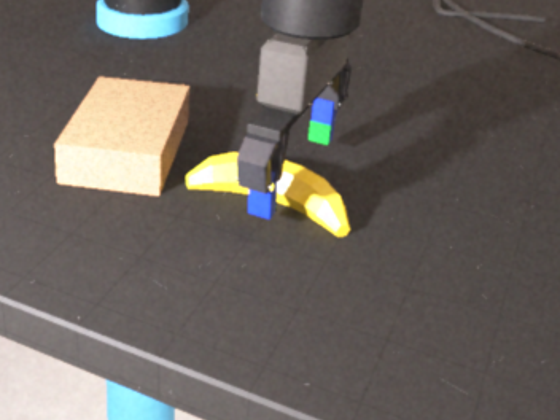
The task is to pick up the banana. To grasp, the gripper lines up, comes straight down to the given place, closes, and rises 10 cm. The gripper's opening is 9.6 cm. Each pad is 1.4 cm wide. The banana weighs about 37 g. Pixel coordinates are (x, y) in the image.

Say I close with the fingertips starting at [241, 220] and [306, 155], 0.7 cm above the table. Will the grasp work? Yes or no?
Yes
